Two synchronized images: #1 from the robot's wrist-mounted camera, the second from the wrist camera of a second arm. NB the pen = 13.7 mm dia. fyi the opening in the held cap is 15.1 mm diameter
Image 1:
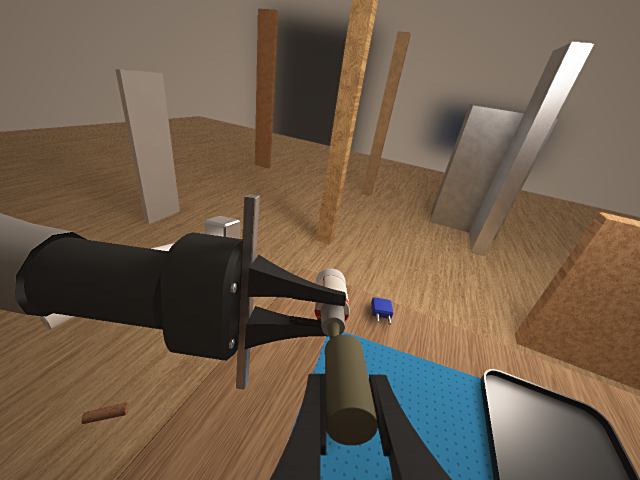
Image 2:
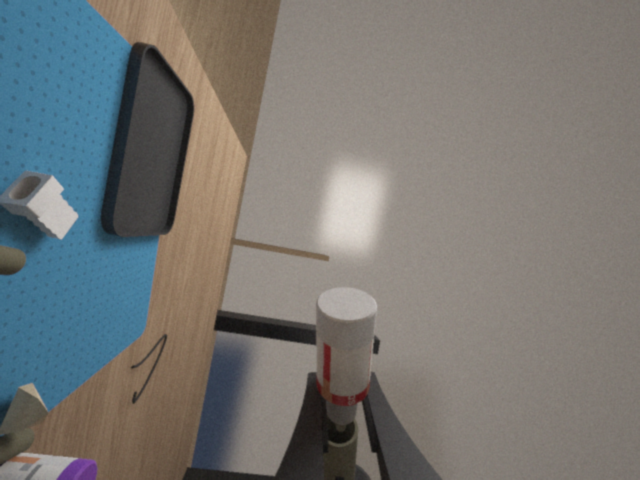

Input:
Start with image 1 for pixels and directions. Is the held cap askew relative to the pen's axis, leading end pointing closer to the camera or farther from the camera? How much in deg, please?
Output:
0°
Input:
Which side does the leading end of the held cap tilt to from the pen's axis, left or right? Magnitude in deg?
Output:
0°
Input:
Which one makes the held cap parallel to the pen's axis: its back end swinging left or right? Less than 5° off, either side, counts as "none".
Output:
none
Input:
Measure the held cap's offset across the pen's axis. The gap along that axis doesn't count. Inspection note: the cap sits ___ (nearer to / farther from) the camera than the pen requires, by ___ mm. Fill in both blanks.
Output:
Farther from, 1.5 mm
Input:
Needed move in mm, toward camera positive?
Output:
1.5 mm
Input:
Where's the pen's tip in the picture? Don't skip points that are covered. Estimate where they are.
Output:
[334, 339]
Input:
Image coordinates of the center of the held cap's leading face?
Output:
[343, 349]
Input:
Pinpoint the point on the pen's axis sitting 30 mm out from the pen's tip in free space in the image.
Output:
[337, 390]
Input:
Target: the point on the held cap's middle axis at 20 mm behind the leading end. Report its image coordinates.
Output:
[347, 383]
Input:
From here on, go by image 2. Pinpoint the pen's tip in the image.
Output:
[340, 426]
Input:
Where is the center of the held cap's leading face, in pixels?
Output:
[338, 426]
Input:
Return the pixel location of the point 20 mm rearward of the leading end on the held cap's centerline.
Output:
[336, 456]
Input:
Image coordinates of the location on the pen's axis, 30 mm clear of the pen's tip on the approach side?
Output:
[338, 472]
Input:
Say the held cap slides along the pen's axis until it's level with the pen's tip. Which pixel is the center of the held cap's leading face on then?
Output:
[338, 417]
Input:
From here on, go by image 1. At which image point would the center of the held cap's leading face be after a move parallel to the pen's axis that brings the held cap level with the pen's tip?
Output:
[342, 341]
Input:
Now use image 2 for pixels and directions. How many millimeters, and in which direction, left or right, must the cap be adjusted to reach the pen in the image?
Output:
1.1 mm, right
